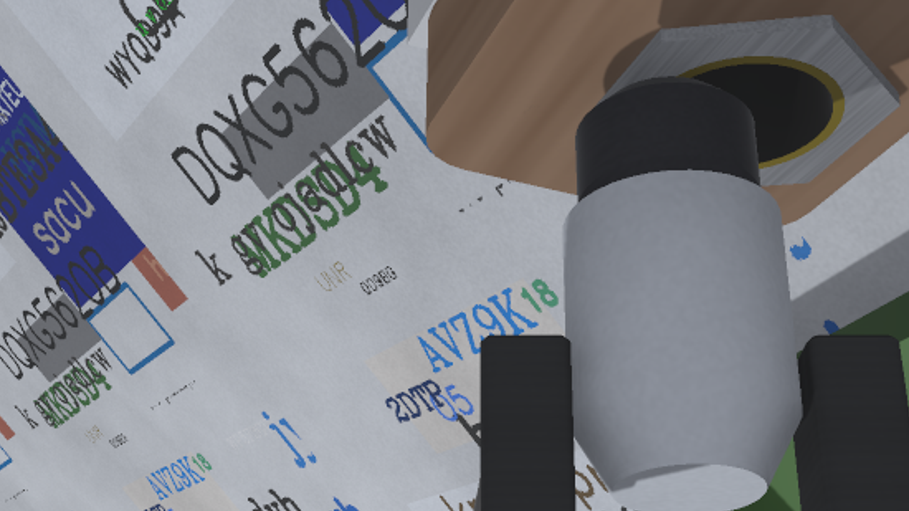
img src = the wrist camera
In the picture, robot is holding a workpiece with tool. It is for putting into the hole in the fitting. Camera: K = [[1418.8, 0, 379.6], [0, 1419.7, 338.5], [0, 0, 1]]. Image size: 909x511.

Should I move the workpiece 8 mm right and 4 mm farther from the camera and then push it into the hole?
Yes. It's already straight, so go ahead.
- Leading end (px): (662, 113)
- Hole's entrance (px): (740, 117)
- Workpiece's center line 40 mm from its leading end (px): (687, 470)
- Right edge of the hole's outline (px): (833, 107)
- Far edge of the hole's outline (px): (742, 165)
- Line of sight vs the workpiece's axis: 55.4°
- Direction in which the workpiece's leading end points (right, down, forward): [0.03, -0.90, 0.44]
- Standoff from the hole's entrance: 1 mm
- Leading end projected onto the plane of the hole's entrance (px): (661, 104)
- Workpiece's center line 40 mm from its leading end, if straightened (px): (685, 470)
